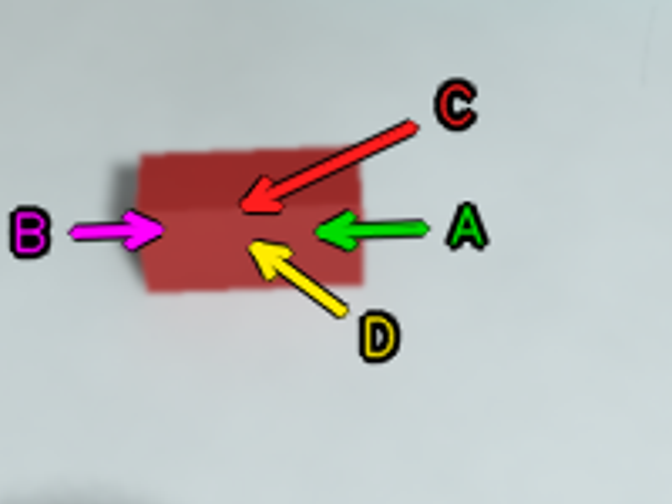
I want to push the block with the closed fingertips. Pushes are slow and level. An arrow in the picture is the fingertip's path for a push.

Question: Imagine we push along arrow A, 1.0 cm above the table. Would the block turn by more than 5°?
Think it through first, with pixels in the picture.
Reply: The push goes from [422, 228] to [323, 232].
In the picture, it goes mostly left.
The center of mass is at [252, 220]. Projected to the push's height, it's at [253, 234].
The push's line passes through the center of mass.
Pushing left, through the center of mass, slides it with almost no turn.
Answer: No
